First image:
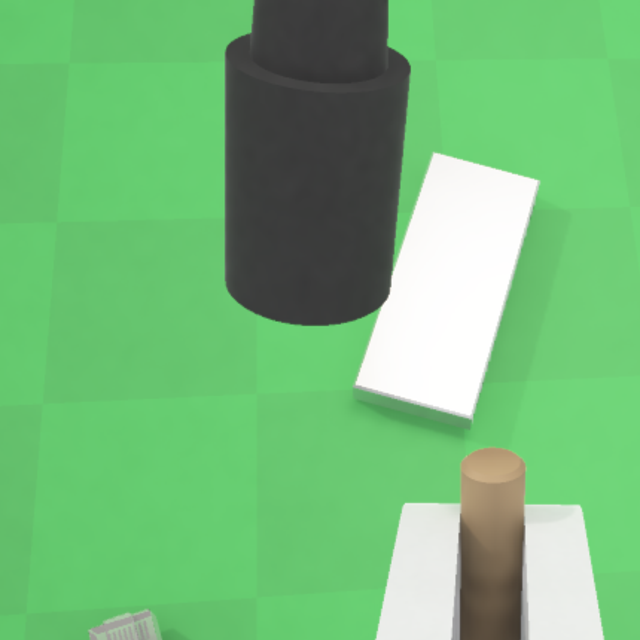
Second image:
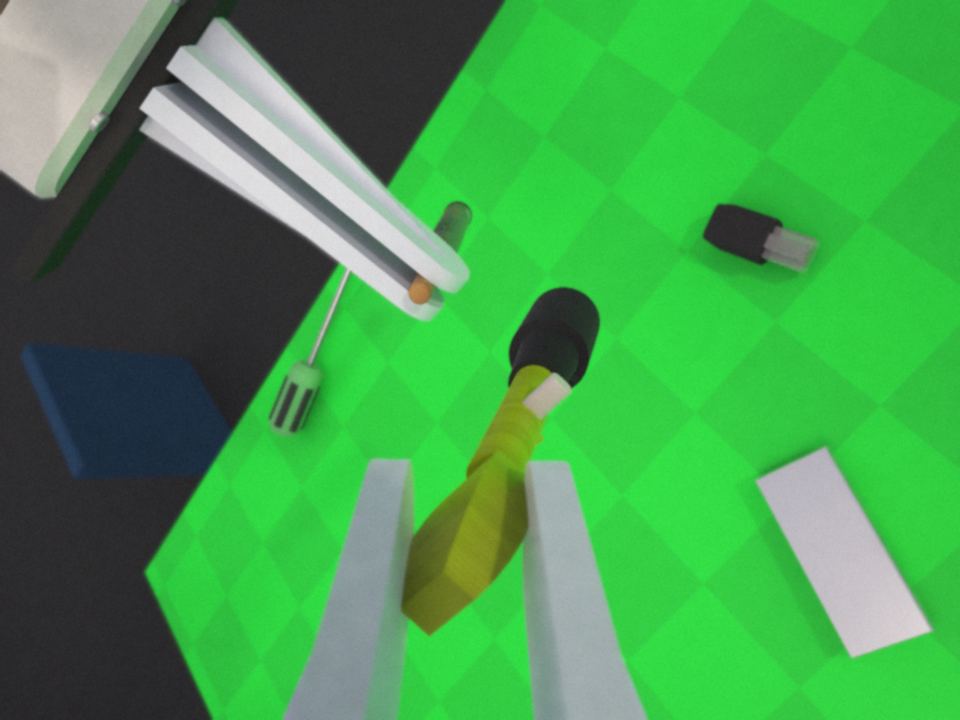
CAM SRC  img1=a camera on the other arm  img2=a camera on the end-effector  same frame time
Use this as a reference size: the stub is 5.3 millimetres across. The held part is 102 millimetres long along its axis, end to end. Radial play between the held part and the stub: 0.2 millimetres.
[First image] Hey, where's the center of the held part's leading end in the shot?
(309, 284)
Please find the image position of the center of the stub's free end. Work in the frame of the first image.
(493, 461)
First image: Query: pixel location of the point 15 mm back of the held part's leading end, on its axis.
(315, 146)
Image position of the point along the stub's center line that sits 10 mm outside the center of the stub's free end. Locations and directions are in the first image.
(495, 348)
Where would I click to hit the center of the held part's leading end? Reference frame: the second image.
(564, 321)
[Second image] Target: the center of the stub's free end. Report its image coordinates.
(419, 294)
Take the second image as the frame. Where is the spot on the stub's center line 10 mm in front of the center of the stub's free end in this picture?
(413, 307)
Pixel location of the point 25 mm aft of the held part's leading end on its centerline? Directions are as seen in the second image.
(547, 359)
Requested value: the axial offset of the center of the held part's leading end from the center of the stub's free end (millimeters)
3 mm
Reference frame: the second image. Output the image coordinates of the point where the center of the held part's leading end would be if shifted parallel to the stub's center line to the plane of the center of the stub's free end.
(563, 316)
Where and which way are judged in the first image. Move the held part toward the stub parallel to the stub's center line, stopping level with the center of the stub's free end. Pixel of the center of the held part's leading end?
(310, 315)
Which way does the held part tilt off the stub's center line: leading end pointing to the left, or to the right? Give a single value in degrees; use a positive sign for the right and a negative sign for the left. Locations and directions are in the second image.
9.9
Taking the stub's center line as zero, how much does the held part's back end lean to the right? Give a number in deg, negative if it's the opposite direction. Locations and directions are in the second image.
-9.9
